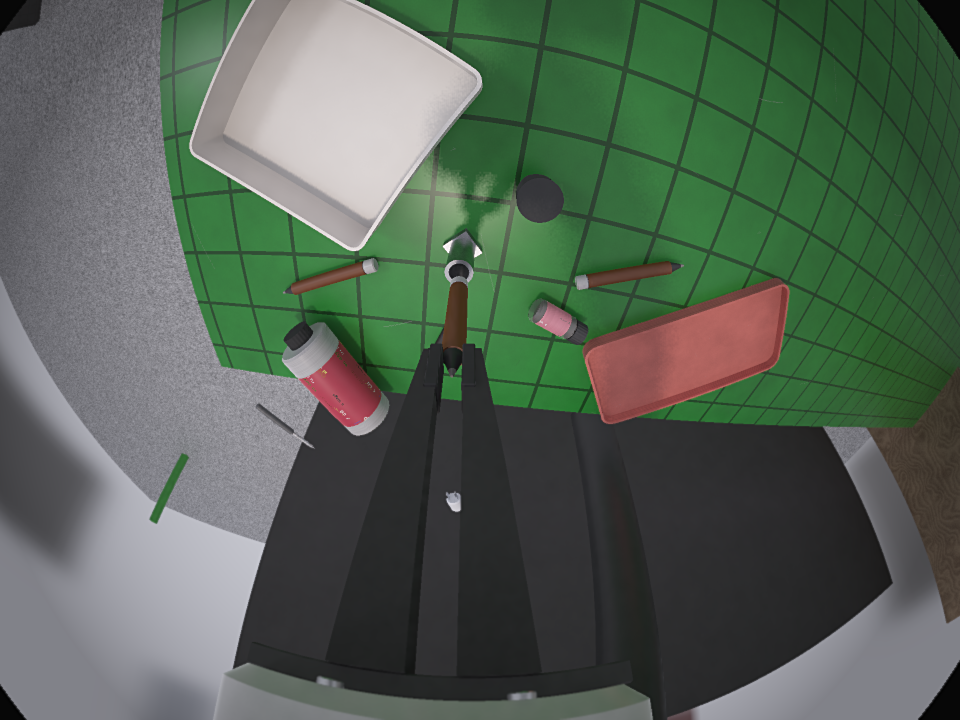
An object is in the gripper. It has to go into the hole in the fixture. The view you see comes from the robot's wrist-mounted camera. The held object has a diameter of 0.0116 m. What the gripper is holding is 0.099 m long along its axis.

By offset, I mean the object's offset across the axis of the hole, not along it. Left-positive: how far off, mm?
-1.3 mm
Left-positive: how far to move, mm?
1.3 mm
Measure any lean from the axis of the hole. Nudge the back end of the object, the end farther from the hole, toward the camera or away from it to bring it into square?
Away from it
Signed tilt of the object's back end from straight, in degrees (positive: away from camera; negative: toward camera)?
-6°
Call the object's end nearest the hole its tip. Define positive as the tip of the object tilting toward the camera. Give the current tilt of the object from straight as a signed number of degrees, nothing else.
-6
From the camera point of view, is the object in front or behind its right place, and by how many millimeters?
Behind, 3.4 mm
